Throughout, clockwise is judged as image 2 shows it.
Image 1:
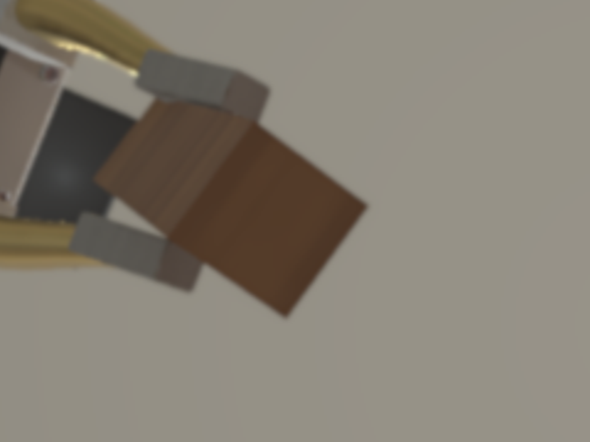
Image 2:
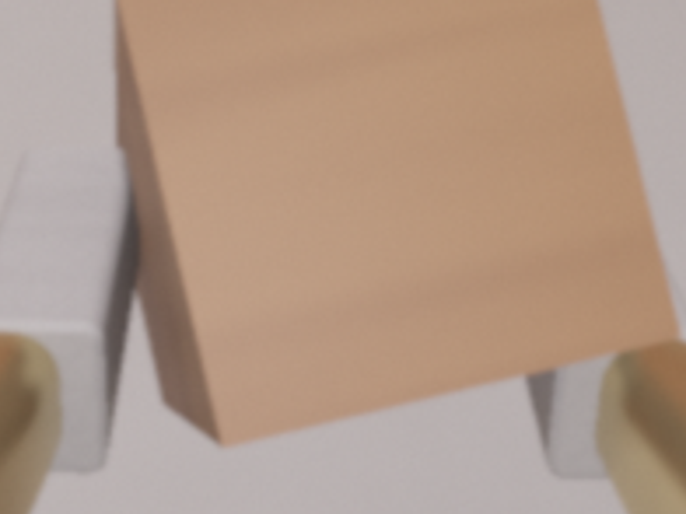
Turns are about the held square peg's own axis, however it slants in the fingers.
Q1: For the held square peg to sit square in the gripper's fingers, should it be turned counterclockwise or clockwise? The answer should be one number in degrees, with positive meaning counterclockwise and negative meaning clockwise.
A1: -14

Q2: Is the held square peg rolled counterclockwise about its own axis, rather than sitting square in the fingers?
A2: Yes
